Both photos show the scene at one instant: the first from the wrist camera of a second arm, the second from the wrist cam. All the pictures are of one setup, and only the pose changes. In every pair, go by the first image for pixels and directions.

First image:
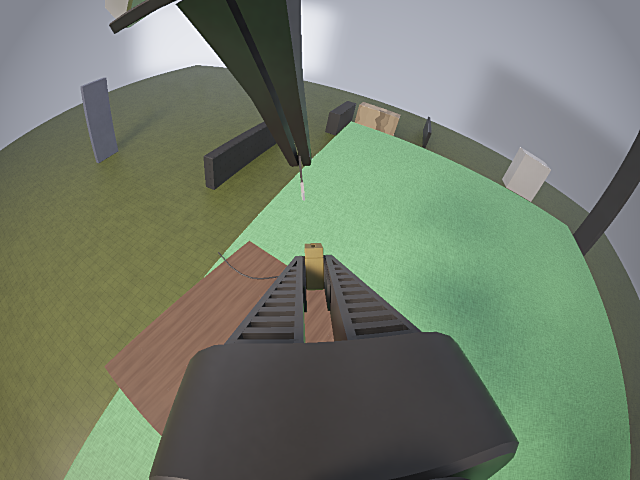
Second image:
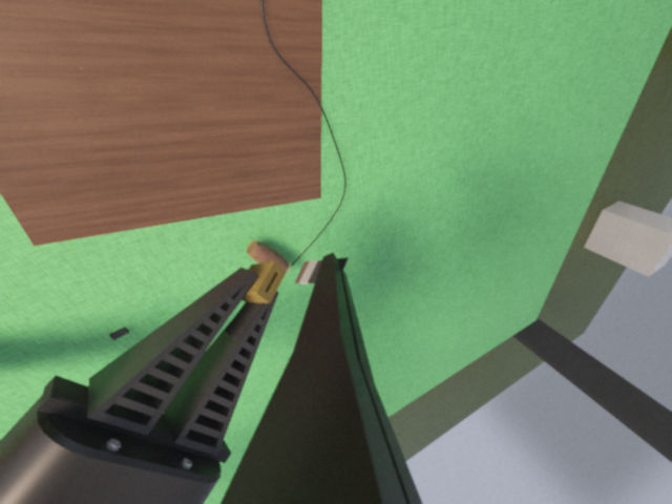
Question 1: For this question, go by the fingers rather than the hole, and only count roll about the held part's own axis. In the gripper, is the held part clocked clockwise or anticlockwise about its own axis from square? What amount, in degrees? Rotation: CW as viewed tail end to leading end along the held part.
16.6° anticlockwise
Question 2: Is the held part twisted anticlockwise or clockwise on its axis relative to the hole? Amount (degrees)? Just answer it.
3.2° anticlockwise
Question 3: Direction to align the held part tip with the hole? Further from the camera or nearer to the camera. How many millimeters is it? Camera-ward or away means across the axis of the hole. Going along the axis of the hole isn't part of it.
1 mm nearer
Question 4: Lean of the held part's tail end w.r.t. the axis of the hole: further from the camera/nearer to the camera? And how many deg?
4.5° nearer
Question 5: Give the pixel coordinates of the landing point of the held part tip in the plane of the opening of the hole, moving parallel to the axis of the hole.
[305, 245]
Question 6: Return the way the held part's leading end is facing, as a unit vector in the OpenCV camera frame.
[0.09, 0.98, 0.20]

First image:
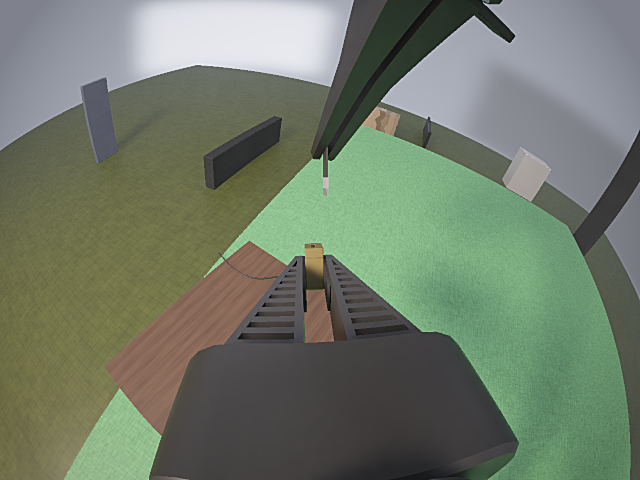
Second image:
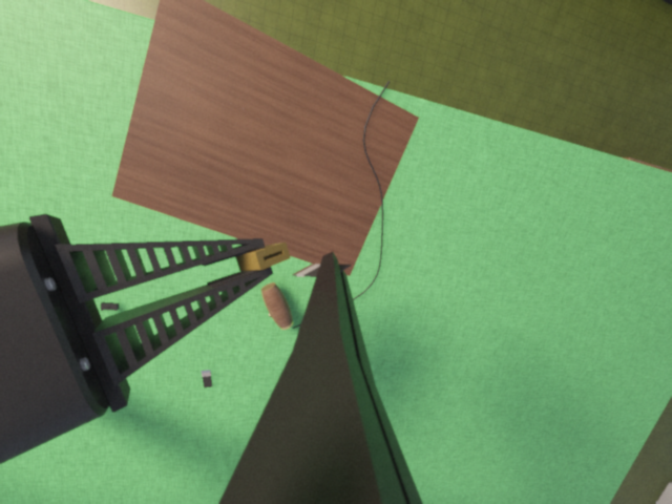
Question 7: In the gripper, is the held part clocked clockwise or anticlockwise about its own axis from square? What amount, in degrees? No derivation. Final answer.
16.2° clockwise
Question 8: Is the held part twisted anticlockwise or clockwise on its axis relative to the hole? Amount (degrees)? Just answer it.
5.3° anticlockwise
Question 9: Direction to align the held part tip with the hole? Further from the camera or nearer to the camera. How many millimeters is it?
5 mm further
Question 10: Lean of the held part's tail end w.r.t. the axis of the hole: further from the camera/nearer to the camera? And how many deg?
6.9° nearer
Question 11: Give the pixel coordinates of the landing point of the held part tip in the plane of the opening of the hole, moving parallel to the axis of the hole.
[327, 246]
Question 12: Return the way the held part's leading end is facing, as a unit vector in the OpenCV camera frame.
[0.01, 0.97, 0.24]
